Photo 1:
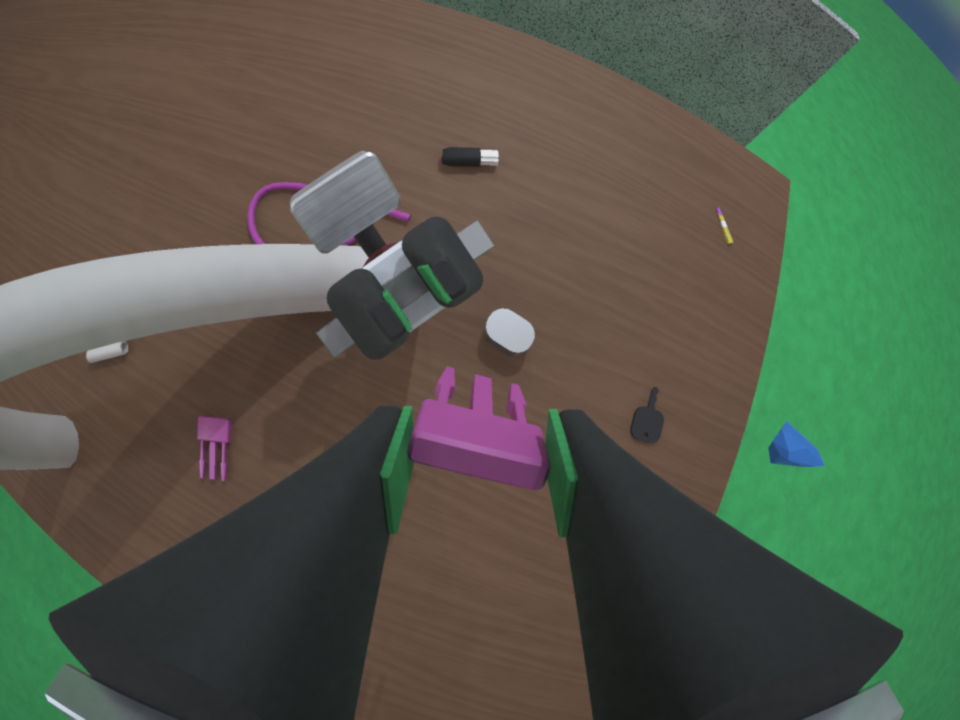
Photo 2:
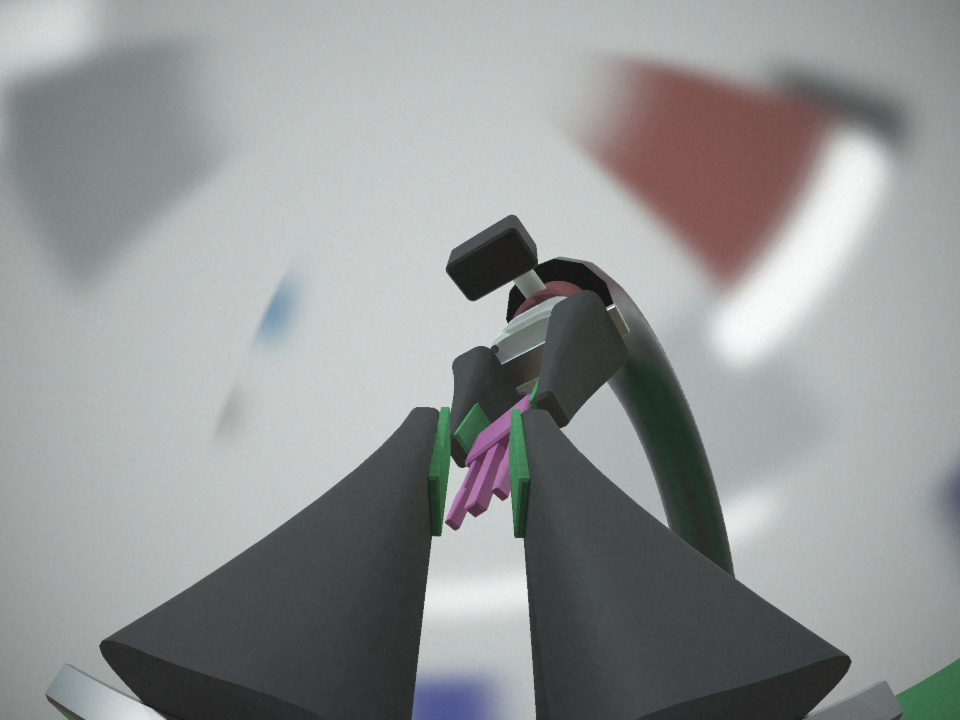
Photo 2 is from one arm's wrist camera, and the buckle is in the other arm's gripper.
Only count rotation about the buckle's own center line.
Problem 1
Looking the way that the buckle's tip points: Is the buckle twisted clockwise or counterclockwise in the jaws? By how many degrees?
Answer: 14° clockwise
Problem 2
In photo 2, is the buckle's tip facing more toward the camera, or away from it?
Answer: Toward
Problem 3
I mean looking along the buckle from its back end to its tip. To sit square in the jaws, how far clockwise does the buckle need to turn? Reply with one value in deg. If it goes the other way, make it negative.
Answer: -14
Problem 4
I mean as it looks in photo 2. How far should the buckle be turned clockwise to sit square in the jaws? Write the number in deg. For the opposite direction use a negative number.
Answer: 14
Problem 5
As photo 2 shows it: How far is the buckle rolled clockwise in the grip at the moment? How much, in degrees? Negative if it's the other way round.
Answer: -14
